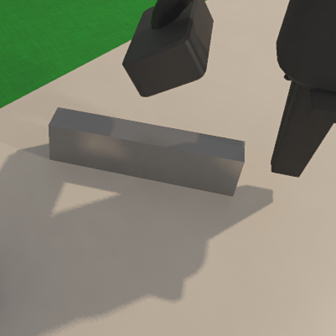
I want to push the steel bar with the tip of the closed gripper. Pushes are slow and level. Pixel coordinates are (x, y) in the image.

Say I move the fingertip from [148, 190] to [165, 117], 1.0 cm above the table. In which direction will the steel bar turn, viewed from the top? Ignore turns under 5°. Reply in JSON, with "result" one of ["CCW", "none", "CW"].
{"result": "CCW"}
